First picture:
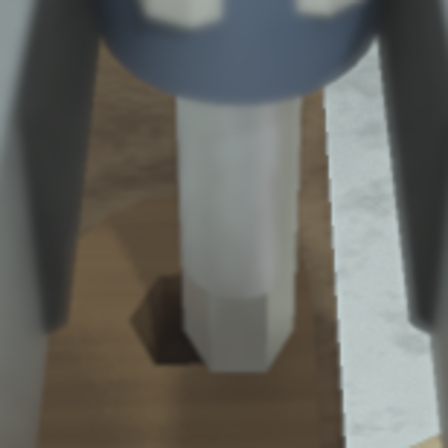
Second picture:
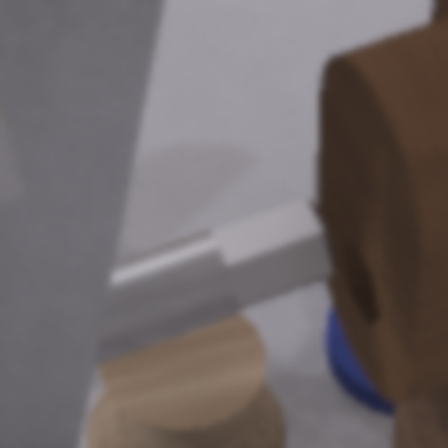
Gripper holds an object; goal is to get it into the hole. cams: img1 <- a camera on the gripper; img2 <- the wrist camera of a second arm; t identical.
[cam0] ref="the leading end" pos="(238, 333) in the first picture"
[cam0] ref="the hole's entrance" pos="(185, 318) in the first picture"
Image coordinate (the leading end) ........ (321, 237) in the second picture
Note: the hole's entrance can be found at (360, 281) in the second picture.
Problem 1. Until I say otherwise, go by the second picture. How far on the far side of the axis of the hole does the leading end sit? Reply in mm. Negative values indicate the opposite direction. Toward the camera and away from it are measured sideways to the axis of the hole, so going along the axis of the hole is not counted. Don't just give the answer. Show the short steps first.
The second picture: leading end at (321, 237), hole at (360, 281)
The first picture: leading end at (238, 333), hole at (185, 318)
Let g be the gap along the axis, d the offset away from the second picture's camera, and s the offset downward in the second picture
s ≈ -5.1 mm
In the second picture it looks 2.1 mm out along the axis: 0.96 g + 0.28 d = 2.1
In the first picture it looks 4.0 mm across the axis (right is positive): 0.69 d - 0.72 s = 4.0
Solving: g = 2.0 mm, d = 0.5 mm
Final answer: 0.5
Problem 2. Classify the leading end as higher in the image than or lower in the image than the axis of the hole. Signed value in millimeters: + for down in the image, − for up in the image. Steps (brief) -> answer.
Leading end at (321, 237), hole at (360, 281)
Gap along the axis ≈ 2.1 mm
Pushed straight in, it lands at (341, 230)
Its miss has a component of 54.9 px up in the image
Scale that way ≈ 10.67 px/mm
Offset = 54.9 / 10.67 = 5.1 mm
Final answer: -5.1
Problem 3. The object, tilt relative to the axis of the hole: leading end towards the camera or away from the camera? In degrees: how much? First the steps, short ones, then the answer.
Leading end at (321, 237)
20 mm back along its center line: (121, 308)
If it were straight, that would be at (123, 306)
The difference has a component of 3.6 px away from the camera
At about 2.02 px/mm, that's 3.6 / 2.02 = 1.8 mm
Its tail end leans asin(1.8 / 20) = 5° that way, so its leading end points towards the camera
Final answer: towards, 5°
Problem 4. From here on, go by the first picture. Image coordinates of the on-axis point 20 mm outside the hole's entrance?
(166, 165)
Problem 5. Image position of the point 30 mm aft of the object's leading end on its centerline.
(238, 56)
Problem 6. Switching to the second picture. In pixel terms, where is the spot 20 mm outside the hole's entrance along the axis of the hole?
(163, 351)
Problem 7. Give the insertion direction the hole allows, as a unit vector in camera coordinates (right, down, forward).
[0.93, -0.34, 0.11]
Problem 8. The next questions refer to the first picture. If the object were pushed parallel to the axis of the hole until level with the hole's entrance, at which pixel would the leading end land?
(239, 347)
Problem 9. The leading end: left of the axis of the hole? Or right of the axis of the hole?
right
